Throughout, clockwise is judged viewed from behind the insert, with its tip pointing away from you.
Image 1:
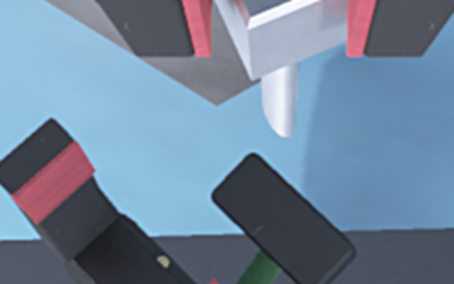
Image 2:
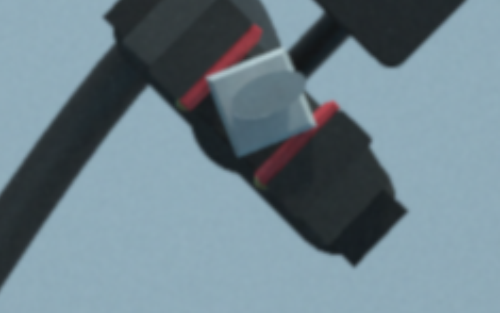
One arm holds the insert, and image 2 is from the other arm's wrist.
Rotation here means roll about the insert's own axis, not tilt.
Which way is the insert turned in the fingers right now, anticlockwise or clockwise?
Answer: Anticlockwise
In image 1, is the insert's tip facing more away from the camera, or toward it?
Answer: Away
